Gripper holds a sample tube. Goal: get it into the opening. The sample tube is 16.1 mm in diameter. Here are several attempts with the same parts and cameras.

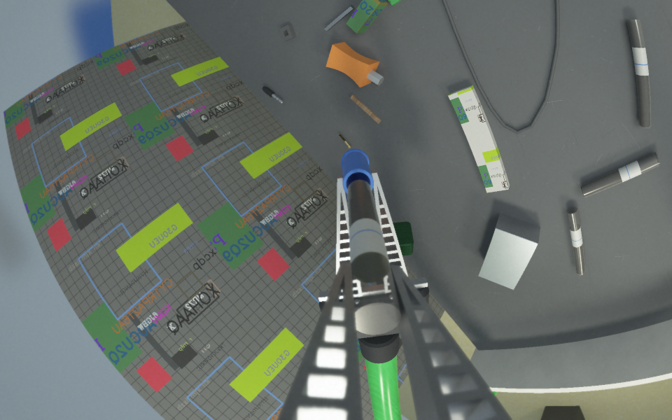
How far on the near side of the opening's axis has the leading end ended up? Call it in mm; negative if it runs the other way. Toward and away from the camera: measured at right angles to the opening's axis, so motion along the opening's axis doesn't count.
0.0
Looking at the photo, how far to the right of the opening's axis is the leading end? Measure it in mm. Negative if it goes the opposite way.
0.0

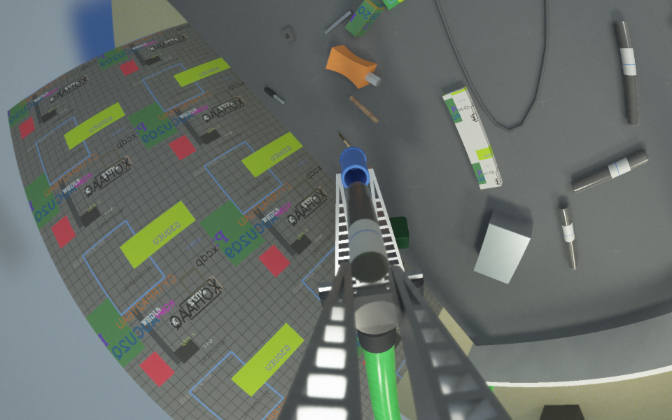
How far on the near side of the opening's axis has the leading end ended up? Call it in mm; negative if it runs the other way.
+0.6
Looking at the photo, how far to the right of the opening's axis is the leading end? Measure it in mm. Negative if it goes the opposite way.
+0.2

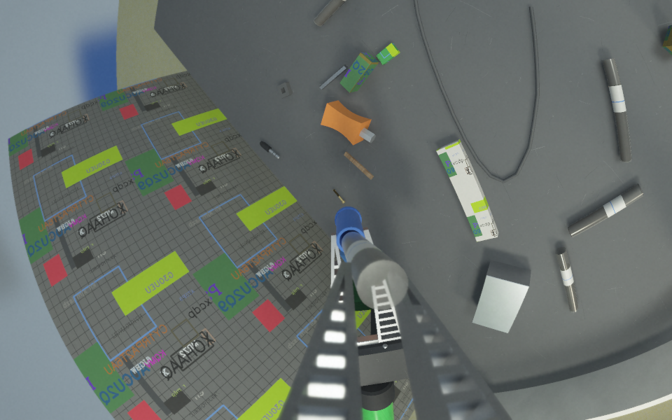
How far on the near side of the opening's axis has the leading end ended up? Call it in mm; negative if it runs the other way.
+4.1
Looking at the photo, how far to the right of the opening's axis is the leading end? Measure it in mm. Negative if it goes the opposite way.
+1.2

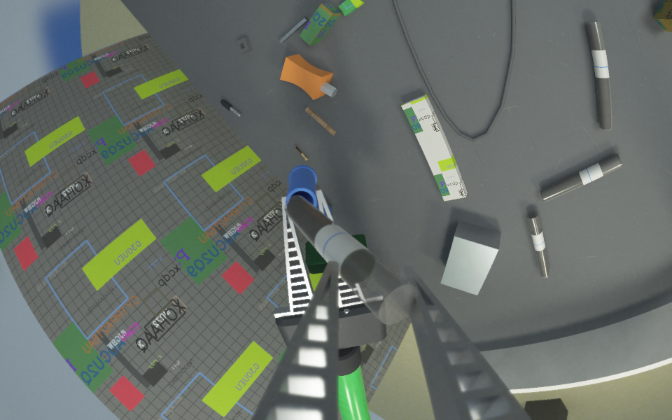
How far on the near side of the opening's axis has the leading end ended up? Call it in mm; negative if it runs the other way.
+2.5
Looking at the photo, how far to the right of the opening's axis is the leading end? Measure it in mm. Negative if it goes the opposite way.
-3.5

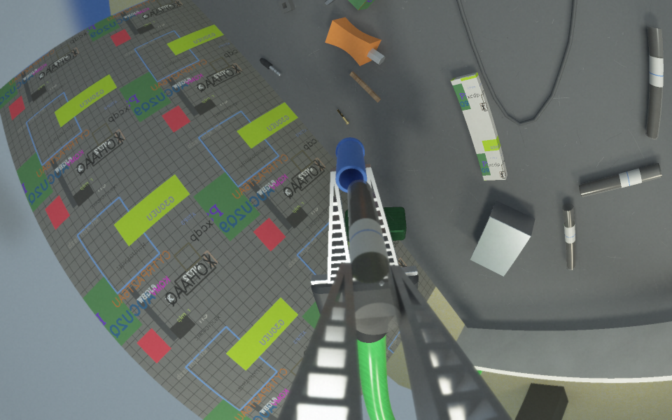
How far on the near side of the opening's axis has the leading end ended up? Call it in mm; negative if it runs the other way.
-2.1
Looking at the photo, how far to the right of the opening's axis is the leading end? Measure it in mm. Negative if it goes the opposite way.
+5.1

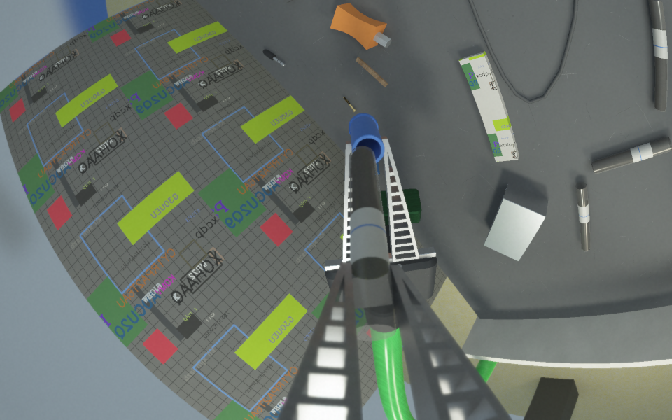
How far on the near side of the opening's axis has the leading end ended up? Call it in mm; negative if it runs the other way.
+2.5
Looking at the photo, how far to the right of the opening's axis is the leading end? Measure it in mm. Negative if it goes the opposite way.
-4.8

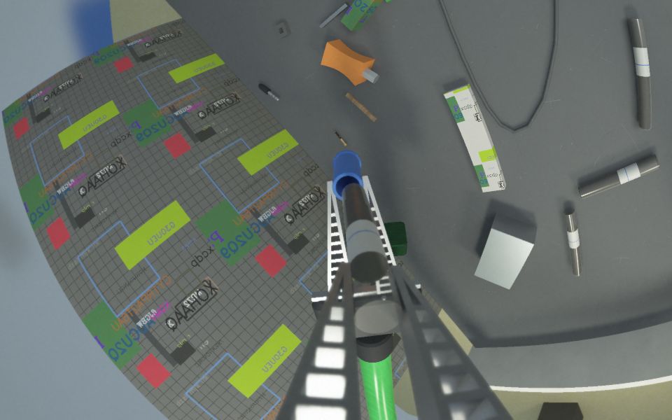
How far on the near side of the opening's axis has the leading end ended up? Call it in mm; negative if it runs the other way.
-0.7
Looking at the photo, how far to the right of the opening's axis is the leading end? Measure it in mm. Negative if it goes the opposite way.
+3.6

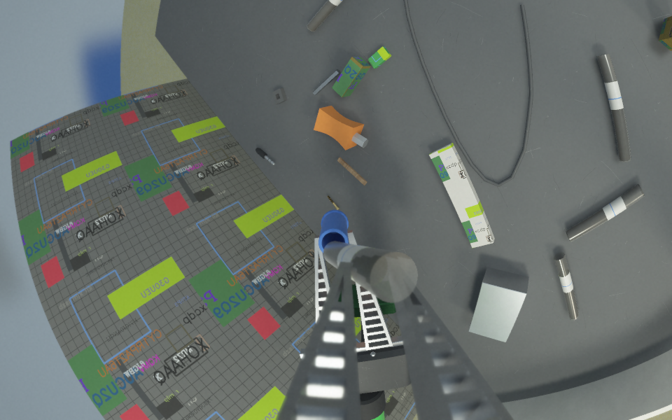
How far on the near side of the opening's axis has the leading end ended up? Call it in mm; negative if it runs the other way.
-2.5
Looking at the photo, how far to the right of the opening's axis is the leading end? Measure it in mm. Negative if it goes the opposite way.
+1.2
